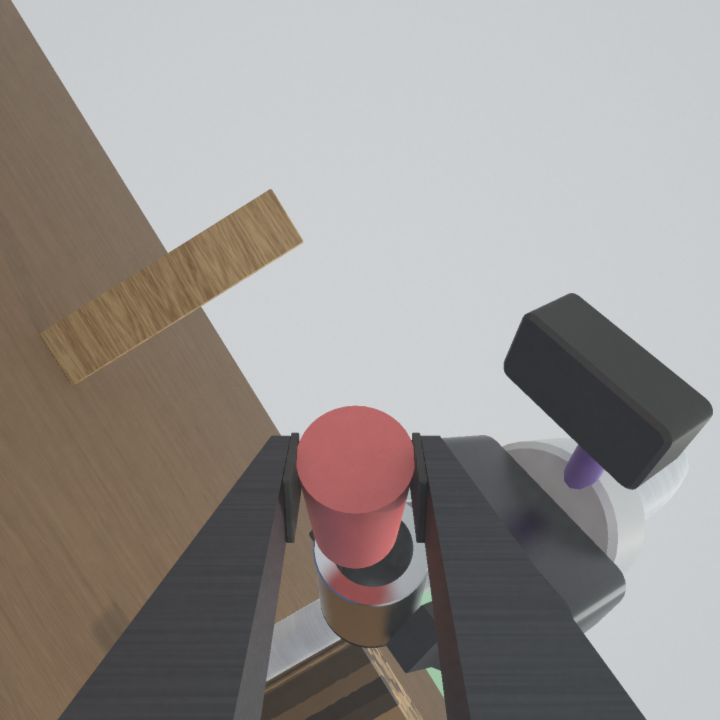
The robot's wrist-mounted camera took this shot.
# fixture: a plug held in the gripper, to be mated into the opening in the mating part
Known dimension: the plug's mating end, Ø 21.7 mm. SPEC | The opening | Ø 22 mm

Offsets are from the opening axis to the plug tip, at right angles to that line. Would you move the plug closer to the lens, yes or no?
No
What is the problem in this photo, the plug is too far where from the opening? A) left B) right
A
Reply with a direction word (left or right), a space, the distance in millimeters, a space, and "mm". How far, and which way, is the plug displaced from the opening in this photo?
left 4.3 mm
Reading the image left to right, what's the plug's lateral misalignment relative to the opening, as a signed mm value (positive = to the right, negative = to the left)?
-4.3 mm
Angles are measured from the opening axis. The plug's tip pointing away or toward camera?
away
